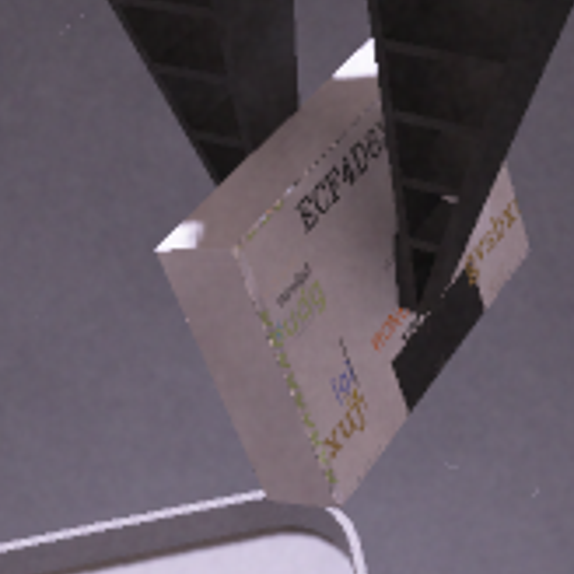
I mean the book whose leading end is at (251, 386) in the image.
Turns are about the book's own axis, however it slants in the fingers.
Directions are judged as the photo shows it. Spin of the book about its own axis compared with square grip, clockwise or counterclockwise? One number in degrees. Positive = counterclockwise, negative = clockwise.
14.9
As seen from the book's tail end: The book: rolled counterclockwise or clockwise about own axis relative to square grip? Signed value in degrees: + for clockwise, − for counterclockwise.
14.9
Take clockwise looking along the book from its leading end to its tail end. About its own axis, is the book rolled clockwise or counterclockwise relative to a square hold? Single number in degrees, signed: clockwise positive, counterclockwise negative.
-14.9
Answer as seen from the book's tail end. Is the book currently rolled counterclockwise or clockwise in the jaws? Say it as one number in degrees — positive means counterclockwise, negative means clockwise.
-14.9
